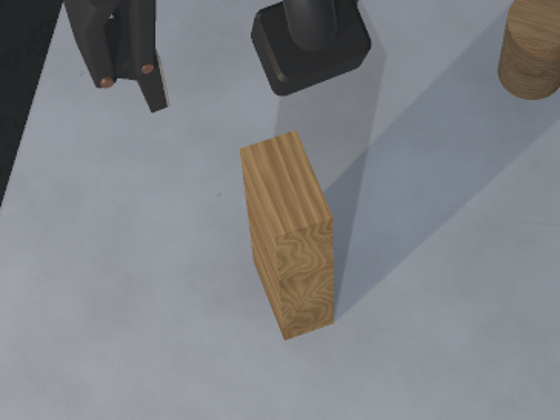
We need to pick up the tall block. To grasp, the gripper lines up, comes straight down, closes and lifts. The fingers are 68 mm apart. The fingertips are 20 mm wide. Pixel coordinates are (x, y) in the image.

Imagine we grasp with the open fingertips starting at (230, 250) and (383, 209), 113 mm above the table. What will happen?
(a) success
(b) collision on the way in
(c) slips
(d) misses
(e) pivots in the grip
a
